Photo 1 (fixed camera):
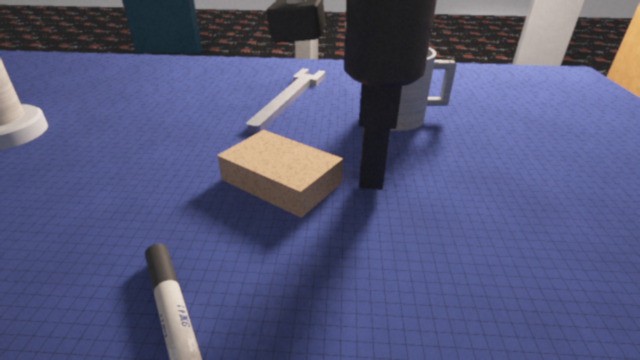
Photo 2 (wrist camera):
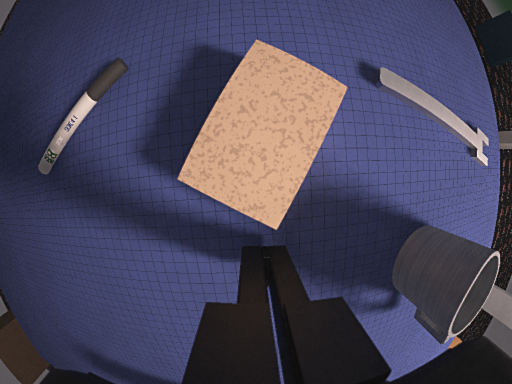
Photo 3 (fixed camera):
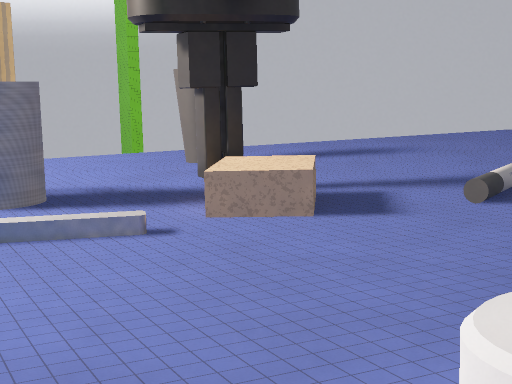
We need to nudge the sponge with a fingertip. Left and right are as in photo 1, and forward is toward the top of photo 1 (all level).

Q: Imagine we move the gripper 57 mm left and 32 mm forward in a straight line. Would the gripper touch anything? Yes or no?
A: Yes
